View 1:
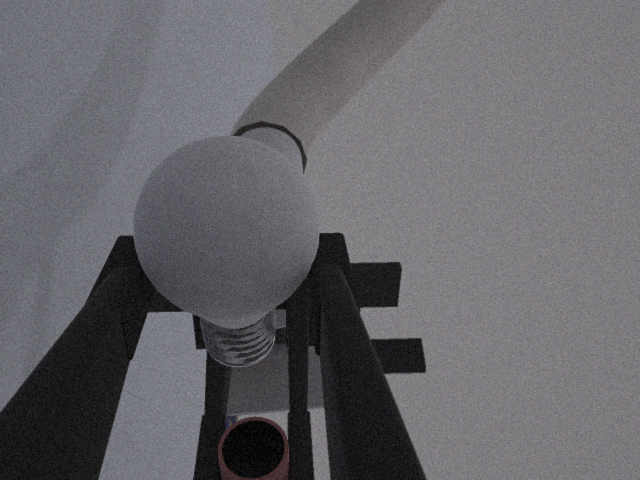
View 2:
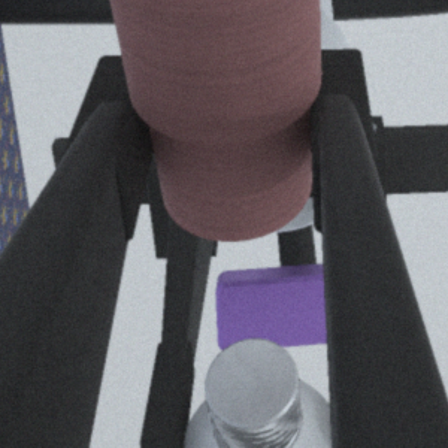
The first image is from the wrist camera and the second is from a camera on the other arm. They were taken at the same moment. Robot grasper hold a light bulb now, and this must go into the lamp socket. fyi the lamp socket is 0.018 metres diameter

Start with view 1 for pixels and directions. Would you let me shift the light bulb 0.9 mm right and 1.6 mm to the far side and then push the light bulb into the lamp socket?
Not yet. That move goes the wrong way. Tilt the light bulb's back end 6° to the far side, pivoting on its leading end. Shift the light bulb 0.9 mm right and 1.6 mm to the near side. Then push it straight in.

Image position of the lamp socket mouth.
(253, 448)

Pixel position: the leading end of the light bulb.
(240, 337)

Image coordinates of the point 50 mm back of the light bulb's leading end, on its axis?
(223, 178)

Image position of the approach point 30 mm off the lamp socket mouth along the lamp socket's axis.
(248, 389)

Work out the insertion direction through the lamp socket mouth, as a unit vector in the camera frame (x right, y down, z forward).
[-0.04, 0.74, 0.68]

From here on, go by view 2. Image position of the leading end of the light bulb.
(251, 380)

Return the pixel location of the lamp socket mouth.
(237, 183)

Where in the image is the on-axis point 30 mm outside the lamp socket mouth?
(251, 308)

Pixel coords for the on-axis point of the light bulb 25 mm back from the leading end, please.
(260, 435)

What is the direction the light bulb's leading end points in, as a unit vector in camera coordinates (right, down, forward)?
[0.04, -0.67, -0.74]

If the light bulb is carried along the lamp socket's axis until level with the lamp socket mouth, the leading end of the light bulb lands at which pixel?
(229, 191)

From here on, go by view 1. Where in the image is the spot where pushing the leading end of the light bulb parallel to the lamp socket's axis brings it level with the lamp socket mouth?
(249, 443)

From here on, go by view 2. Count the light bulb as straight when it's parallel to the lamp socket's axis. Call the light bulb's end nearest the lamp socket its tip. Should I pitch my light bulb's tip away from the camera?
Yes.
